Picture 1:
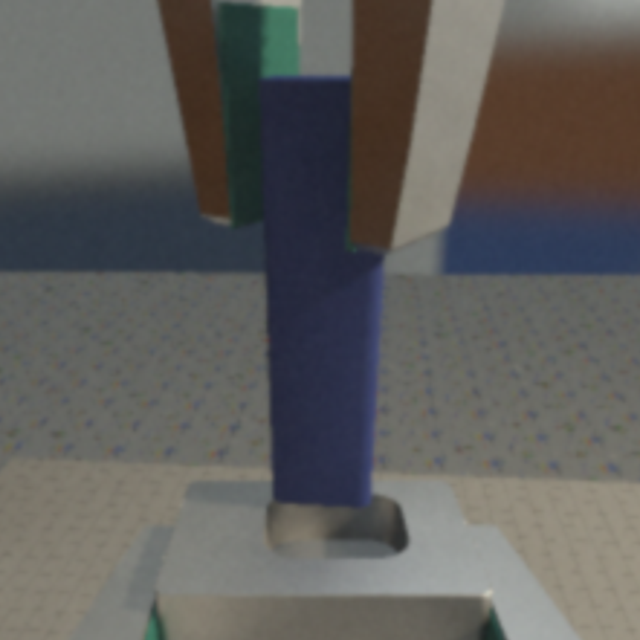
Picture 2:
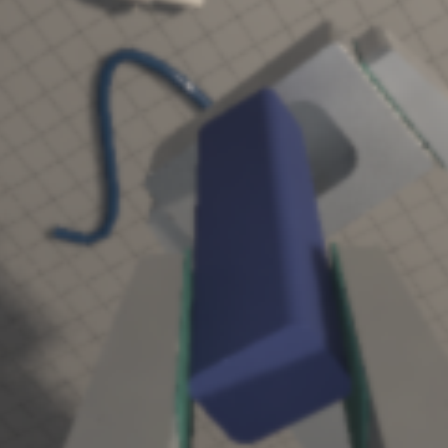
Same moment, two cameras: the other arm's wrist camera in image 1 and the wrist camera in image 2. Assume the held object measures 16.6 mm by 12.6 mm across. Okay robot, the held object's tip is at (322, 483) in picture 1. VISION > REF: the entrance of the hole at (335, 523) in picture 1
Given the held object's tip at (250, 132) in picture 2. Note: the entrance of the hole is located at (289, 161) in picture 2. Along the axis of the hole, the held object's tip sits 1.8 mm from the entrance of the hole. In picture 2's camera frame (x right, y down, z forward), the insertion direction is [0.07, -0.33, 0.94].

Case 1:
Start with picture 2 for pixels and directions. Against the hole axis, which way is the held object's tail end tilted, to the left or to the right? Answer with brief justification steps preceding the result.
Tip at (250, 132)
50 mm back along its center line: (263, 311)
If it were straight, that would be at (239, 284)
The difference has a component of 24.7 px to the right
At about 7.79 px/mm, that's 24.7 / 7.79 = 3.2 mm
Its tail end leans asin(3.2 / 50) = 4° that way, so its tip points to the left
So: right
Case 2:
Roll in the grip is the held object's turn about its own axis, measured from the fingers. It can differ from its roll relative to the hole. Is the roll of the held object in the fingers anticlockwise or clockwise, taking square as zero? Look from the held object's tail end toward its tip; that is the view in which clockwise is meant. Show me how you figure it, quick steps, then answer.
Across its tip, its midline runs from (212, 155) to (288, 109)
Square in the fingers, that would run from (204, 134) to (295, 130)
So it's rolled about 31° anticlockwise
So: anticlockwise
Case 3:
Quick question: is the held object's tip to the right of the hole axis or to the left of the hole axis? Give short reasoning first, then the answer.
Tip at (250, 132), hole at (289, 161)
Gap along the axis ≈ 1.8 mm
Pushed straight in, it lands at (250, 128)
Its miss has a component of 39.9 px to the left
Scale that way ≈ 5.38 px/mm
Offset = 39.9 / 5.38 = 7.4 mm
So: left
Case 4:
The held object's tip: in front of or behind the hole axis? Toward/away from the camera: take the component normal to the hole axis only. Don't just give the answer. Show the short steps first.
Picture 2: tip at (250, 132), hole at (289, 161)
Picture 1: tip at (322, 483), hole at (335, 523)
Let g be the gap along the axis, d the offset away from picture 2's camera, and s the offset to the right in picture 2
s ≈ -7.4 mm
In picture 2 it looks -5.4 mm out along the axis: 0.42 g + 0.91 d + 0.05 s = -5.4
In picture 1 it looks 6.7 mm out along the axis: 0.84 g - 0.44 d - 0.32 s = 6.7
Solving: g = 1.8 mm, d = -6.4 mm
So: in front
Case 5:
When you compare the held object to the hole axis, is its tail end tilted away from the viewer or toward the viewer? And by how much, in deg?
away, 5 deg
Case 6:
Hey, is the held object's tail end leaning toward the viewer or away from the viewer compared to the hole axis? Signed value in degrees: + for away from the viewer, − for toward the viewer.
+5
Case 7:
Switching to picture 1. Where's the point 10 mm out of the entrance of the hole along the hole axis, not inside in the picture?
(336, 468)
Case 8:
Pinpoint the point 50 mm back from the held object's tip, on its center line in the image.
(326, 185)
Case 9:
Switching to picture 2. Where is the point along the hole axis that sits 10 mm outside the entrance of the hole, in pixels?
(290, 184)
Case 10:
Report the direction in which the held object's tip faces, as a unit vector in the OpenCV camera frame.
[0.00, -0.40, 0.92]
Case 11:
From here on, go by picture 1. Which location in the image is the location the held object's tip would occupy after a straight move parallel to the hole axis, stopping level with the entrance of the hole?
(322, 492)
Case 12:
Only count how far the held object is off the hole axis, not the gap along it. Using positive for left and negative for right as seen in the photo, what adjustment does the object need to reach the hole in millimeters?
-2.2 mm
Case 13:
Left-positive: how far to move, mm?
-2.2 mm
